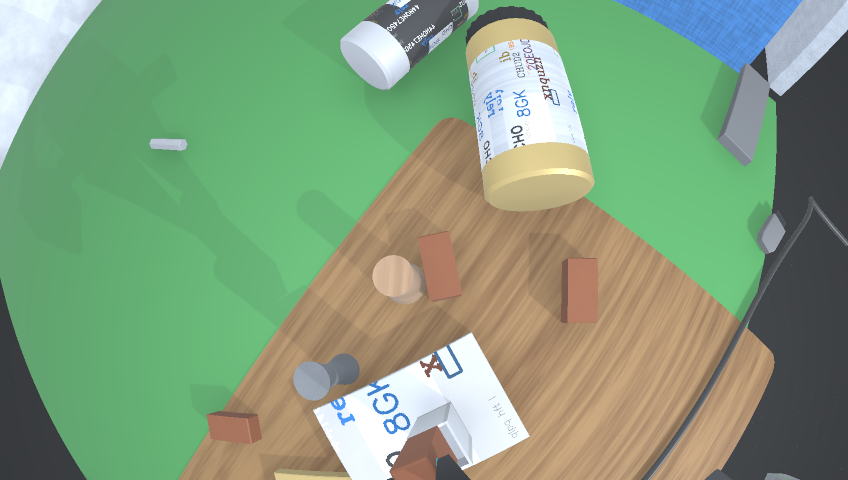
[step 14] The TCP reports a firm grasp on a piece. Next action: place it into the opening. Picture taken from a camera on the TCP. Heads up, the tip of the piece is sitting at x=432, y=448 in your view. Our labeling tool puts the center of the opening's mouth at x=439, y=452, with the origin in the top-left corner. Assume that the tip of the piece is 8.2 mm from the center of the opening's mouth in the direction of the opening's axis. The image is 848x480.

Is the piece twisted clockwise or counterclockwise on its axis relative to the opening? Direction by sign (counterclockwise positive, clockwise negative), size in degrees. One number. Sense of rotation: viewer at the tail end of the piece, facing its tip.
0
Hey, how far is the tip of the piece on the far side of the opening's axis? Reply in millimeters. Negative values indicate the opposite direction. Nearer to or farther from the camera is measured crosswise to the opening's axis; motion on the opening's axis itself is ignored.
-4
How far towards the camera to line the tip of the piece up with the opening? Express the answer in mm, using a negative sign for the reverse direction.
-4
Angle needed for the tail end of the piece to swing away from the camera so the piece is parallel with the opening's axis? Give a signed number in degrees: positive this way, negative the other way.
-1
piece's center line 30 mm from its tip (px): x=423, y=478
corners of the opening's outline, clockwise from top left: x=409, y=440, x=445, y=424, x=469, y=463, x=433, y=479
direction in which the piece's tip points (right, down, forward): [0.14, 0.23, 0.96]
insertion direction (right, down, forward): [0.13, 0.24, 0.96]
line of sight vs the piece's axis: 22°
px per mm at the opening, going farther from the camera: 2.0
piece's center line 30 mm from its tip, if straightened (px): x=424, y=477
